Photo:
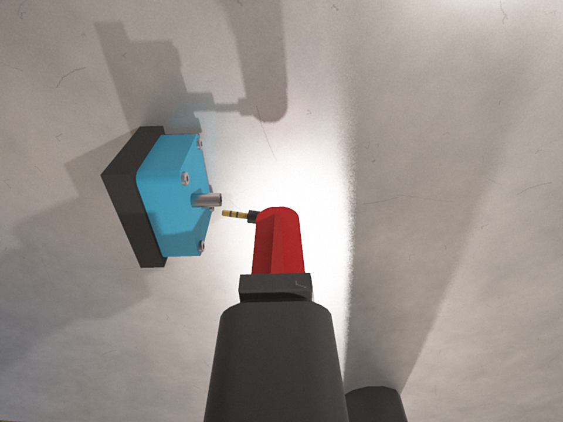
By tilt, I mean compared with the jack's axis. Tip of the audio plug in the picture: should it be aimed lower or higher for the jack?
lower
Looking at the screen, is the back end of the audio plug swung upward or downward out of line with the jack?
downward
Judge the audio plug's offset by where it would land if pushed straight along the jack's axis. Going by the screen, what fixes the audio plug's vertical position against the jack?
Bring it higher
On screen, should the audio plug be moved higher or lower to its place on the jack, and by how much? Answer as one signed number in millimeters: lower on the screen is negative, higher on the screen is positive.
+6.9 mm
